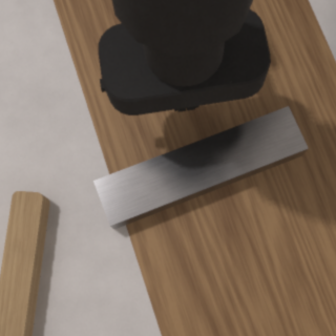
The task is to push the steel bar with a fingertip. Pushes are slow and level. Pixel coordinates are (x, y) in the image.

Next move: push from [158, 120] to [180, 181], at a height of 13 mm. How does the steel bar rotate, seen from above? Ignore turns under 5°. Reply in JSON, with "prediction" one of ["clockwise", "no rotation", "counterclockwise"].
{"prediction": "counterclockwise"}
